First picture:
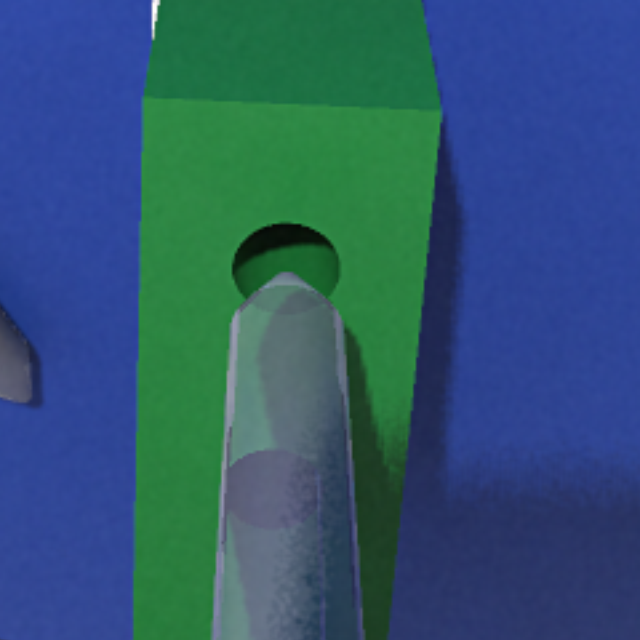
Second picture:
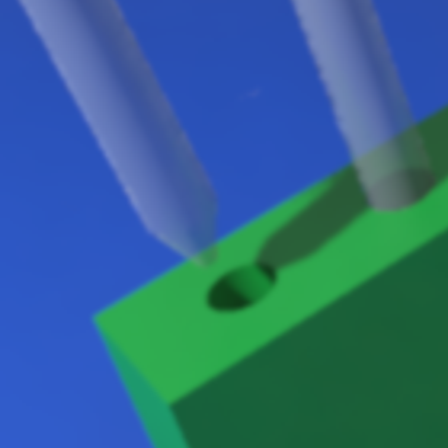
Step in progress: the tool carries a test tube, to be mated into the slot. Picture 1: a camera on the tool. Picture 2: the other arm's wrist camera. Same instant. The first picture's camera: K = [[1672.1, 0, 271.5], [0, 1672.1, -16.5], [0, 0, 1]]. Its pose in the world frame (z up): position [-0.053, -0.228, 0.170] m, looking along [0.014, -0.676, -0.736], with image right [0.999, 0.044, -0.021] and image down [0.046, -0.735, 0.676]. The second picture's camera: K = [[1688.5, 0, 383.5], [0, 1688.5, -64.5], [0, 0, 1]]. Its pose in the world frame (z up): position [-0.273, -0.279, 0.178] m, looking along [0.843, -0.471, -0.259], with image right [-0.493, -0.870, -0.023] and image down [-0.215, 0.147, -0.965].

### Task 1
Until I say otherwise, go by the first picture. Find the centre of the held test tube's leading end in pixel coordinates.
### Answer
[286, 283]
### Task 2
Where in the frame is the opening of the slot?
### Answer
[286, 269]
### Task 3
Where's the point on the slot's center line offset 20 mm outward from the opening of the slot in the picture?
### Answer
[286, 381]
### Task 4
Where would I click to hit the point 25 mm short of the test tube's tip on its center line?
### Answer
[287, 419]
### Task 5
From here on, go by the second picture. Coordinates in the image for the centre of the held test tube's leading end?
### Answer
[208, 260]
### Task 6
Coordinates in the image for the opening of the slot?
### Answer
[241, 287]
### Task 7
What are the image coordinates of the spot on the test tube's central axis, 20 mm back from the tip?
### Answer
[155, 162]
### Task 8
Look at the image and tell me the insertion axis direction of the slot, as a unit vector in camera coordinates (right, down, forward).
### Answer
[0.30, 0.87, 0.40]
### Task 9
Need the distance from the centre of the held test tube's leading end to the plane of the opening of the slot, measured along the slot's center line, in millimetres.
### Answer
8
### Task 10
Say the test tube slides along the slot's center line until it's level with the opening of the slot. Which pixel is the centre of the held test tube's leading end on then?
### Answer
[224, 298]
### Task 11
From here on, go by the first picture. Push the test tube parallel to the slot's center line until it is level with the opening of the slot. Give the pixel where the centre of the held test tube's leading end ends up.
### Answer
[286, 244]
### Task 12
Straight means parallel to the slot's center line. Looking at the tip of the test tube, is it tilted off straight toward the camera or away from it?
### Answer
Away
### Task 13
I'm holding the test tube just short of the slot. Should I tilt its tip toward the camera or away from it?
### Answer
Toward the camera.
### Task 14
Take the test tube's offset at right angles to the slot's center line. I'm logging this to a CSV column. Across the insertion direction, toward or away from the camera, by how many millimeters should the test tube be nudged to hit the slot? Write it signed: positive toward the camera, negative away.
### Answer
-3
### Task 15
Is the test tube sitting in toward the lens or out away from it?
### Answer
in
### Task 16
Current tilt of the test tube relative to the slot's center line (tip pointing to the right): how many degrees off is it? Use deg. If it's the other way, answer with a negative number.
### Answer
0
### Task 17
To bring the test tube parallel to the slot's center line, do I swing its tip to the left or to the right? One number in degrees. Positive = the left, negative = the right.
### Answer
0
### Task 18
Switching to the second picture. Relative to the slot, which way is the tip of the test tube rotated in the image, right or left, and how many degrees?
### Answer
Right, 4 degrees
